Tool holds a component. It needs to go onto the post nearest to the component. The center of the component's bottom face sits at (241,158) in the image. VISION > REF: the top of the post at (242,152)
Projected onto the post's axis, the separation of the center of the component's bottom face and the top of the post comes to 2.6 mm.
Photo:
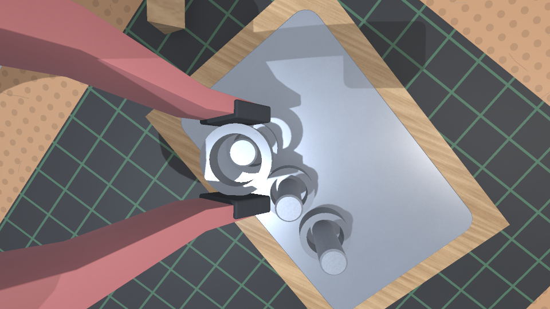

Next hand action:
Tilt the component's back end 3° down in the image, pivoting on its leading end. Then guide it straight on.

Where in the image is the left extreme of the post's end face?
(230,152)

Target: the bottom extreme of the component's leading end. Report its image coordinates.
(241,190)

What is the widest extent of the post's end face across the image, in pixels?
25 px

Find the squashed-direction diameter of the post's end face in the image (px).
25 px

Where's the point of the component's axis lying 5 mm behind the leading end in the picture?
(238,159)

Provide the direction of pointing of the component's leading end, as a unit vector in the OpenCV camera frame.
[0.08, -0.05, 1.00]

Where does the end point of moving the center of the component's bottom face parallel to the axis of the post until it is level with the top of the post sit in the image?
(242,157)

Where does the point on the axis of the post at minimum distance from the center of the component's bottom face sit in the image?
(241,153)
